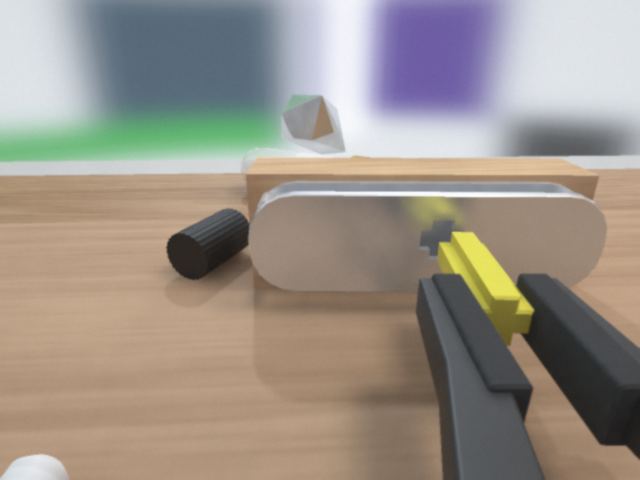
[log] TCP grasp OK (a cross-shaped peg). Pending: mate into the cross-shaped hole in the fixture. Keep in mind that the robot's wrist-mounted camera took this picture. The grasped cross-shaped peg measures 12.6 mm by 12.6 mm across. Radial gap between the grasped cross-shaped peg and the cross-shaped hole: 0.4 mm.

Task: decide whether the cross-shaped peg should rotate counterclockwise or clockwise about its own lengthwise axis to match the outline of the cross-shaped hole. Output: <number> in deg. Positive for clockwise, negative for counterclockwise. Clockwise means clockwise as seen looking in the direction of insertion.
0
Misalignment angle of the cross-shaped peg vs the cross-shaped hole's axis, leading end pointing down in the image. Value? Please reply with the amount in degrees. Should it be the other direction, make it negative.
1
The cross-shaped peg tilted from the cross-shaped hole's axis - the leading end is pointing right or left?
Right
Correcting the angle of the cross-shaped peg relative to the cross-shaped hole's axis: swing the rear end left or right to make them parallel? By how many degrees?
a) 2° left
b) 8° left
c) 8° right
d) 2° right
d
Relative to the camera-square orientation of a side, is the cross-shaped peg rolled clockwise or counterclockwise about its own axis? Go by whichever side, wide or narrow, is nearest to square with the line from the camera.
Clockwise
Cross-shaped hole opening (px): (441, 240)
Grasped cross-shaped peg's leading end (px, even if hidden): (459, 251)
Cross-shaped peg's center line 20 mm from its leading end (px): (478, 283)
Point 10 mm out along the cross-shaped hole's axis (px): (450, 253)
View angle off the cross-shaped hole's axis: 28°
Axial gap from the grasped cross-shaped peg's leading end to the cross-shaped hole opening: 8 mm
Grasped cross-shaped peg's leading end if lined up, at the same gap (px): (448, 251)
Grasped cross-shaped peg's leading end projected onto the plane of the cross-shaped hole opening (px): (451, 240)
